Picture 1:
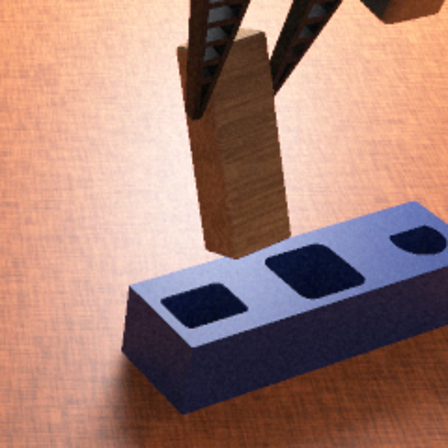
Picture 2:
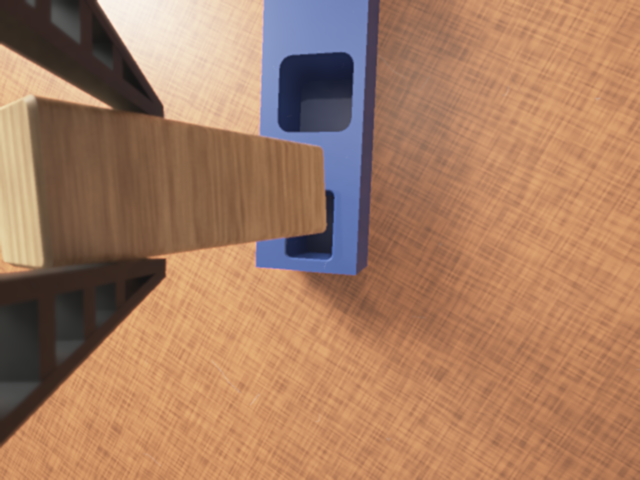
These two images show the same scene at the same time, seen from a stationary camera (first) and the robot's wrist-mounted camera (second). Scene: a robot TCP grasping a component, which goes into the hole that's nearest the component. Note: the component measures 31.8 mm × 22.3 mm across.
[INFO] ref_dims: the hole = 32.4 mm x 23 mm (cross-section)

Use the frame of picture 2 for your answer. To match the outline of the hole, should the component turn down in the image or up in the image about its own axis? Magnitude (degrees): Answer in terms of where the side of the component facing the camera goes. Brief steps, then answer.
Across its leading end, its midline runs from (300, 151) to (304, 229)
Matched to the hole, that would run from (302, 151) to (302, 229)
So it's rolled about 3° up in the image
Answer: Down, 3°
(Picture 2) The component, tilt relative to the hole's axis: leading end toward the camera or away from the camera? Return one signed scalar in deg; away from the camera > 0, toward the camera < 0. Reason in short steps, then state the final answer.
If it were straight, the component would be seen about 18° from end-on
It's seen about 37° from end-on
Its tail end leans 37 - 18 = 19° away from the camera, so its leading end points toward the camera
Answer: -19
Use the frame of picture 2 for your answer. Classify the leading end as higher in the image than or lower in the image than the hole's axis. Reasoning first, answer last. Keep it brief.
Leading end at (302, 190), hole at (309, 224)
Gap along the axis ≈ 32.4 mm
Pushed straight in, it lands at (323, 196)
Its miss has a component of 29.8 px up in the image
Scale that way ≈ 2.14 px/mm
Offset = 29.8 / 2.14 = 13.9 mm
Answer: Higher
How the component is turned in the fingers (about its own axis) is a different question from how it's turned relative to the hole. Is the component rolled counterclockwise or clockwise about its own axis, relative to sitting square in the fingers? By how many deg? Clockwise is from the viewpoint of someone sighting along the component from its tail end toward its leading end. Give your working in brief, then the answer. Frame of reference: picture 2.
Across its leading end, its midline runs from (300, 151) to (304, 229)
Square in the fingers, that would run from (300, 152) to (305, 229)
So it's rolled about 2° clockwise
Answer: Clockwise, 2°
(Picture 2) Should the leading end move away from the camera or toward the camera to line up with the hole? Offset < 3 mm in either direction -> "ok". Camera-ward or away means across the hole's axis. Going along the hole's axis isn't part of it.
Away
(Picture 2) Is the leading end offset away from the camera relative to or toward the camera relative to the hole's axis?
Toward
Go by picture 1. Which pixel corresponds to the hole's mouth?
(204, 305)
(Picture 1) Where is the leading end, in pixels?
(248, 244)
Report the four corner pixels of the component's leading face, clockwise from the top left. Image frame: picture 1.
(206, 250), (259, 229), (290, 237), (236, 260)
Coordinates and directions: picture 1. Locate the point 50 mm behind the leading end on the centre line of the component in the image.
(233, 133)
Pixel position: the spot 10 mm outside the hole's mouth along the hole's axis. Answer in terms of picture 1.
(207, 286)
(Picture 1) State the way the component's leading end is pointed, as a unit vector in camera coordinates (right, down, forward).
[0.20, 0.92, 0.35]
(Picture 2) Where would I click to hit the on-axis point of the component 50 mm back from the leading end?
(192, 189)
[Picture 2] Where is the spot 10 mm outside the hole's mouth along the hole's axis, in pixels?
(303, 225)
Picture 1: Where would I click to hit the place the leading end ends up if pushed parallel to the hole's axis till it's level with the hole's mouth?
(237, 304)
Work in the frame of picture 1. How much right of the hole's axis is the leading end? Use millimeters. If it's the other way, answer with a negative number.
14.4
